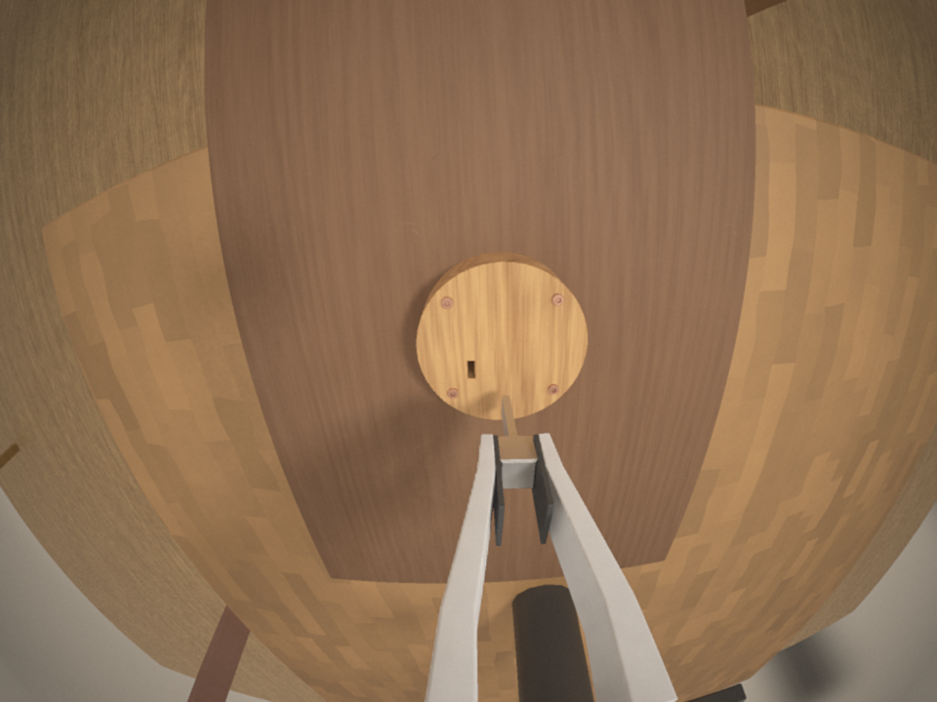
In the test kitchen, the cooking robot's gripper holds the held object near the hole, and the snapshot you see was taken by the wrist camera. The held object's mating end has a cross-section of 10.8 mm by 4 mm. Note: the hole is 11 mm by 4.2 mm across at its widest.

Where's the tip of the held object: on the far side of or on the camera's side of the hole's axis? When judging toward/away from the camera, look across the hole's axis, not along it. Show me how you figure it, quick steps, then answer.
Tip at (505, 404), hole at (471, 370)
Gap along the axis ≈ 13.8 mm
Pushed straight in, it lands at (503, 391)
Its miss has a component of 24.3 px away from the camera
Scale that way ≈ 1.56 px/mm
Offset = 24.3 / 1.56 = 15.6 mm
So: far side

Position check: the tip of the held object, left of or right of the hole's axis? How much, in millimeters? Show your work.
Tip at (505, 404), hole at (471, 370)
Gap along the axis ≈ 13.8 mm
Pushed straight in, it lands at (503, 391)
Its miss has a component of 30.2 px right
Scale that way ≈ 1.78 px/mm
Offset = 30.2 / 1.78 = 17.0 mm
So: 17.0 mm right

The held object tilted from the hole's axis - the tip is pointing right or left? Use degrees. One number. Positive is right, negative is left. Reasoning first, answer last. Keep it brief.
Tip at (505, 404)
50 mm back along its center line: (514, 456)
If it were straight, that would be at (514, 463)
The difference has a component of 1.0 px right
At about 2.29 px/mm, that's 1.0 / 2.29 = 0.4 mm
Its rear end leans asin(0.4 / 50) = 0° that way
So: 0

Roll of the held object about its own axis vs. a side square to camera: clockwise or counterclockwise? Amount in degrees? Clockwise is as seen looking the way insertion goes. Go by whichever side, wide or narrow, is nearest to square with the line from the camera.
11° clockwise

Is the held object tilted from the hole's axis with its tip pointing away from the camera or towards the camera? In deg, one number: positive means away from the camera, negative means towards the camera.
5

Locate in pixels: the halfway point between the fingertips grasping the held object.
(514, 454)

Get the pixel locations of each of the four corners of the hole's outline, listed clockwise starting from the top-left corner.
(467, 361), (474, 361), (475, 378), (467, 379)

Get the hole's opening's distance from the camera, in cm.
22.5 cm

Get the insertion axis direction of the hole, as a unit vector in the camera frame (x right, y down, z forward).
[0.00, -0.41, 0.91]

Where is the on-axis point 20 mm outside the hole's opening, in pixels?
(471, 387)

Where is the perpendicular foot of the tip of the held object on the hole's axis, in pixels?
(471, 382)

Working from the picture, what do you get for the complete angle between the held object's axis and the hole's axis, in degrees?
5
